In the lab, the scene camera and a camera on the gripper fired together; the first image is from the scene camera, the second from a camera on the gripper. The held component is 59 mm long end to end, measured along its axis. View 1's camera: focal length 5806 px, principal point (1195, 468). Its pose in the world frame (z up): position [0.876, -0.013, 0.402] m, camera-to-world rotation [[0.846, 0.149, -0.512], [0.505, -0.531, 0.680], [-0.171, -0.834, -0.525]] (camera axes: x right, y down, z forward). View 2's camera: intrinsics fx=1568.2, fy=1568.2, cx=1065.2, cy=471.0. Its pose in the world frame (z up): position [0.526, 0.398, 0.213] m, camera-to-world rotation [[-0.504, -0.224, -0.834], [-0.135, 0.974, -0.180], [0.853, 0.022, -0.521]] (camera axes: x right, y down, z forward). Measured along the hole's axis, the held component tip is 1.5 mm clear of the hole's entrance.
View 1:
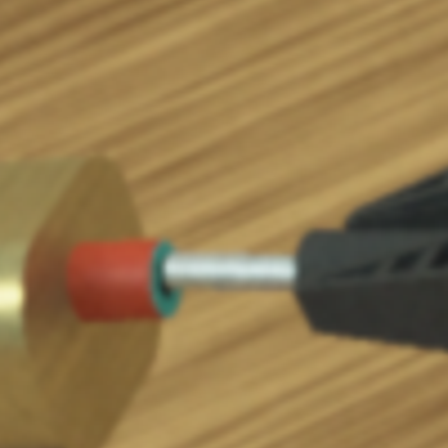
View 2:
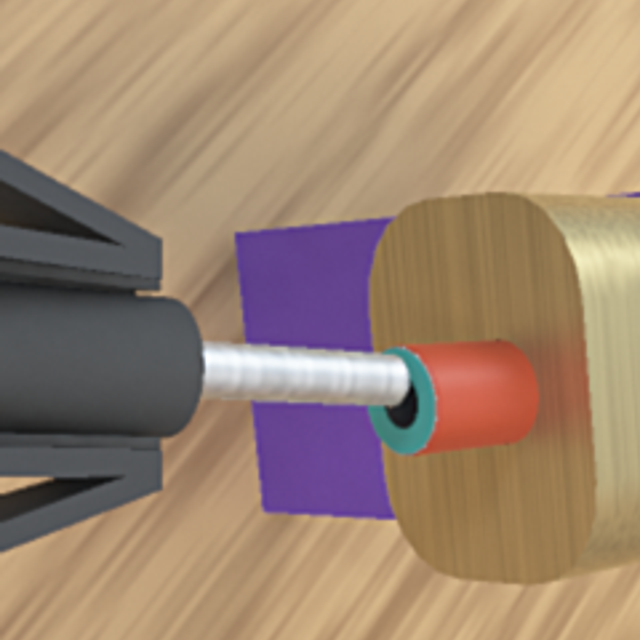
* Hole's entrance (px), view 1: (166, 278)
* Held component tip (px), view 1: (169, 271)
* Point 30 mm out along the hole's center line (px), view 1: (419, 265)
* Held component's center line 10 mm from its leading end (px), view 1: (249, 272)
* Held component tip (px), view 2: (398, 380)
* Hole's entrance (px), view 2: (401, 401)
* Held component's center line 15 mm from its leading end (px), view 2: (208, 370)
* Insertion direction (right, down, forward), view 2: [0.52, -0.12, 0.85]
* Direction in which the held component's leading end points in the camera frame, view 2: [0.52, 0.00, 0.85]
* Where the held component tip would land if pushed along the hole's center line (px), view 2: (415, 379)
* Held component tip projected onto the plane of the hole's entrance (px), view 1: (156, 271)
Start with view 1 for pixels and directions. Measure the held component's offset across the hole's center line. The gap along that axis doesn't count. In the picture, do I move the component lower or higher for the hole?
Move it lower in the picture.
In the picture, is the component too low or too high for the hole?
It's too high in the picture.
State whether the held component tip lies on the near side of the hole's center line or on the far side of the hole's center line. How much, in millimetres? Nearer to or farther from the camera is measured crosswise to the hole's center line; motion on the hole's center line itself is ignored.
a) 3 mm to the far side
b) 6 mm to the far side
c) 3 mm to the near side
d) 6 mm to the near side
c
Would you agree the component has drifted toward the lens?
Yes
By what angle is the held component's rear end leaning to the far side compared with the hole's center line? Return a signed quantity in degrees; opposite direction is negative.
-6
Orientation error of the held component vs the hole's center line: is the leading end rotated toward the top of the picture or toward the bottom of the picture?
Up
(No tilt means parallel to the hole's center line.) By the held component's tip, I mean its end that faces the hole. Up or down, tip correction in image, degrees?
Down 4°
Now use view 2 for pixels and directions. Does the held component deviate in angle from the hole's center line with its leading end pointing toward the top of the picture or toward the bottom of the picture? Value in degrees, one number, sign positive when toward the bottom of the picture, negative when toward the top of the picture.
7
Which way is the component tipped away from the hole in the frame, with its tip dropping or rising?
dropping
